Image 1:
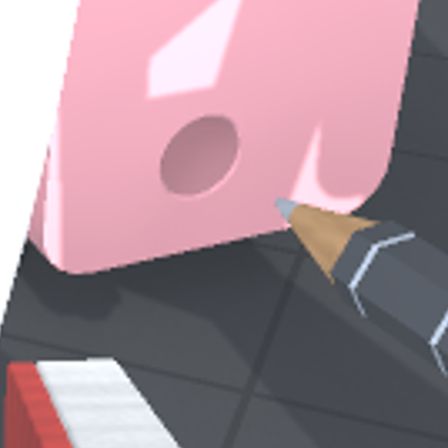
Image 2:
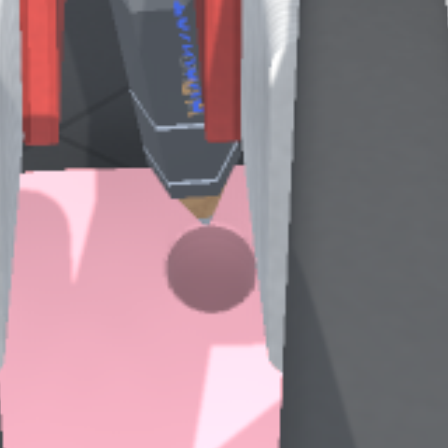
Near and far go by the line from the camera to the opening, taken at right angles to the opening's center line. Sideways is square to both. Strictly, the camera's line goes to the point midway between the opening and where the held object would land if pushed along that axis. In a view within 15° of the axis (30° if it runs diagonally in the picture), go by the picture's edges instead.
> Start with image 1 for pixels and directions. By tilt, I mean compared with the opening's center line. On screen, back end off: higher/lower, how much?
Higher, 4.5°

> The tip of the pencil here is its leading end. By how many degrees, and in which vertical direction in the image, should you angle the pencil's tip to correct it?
4.5° up

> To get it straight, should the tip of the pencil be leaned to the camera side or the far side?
Lean it 2.8° to the far side.

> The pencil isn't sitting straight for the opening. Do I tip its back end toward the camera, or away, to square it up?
Toward

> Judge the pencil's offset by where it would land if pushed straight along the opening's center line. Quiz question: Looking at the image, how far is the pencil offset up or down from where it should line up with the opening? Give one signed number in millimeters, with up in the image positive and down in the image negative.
+1.4 mm

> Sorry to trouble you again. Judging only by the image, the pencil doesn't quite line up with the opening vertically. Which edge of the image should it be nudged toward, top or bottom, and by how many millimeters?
Bottom, 1.4 mm

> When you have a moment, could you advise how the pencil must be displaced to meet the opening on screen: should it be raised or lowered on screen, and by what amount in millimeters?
Lowered, 1.4 mm
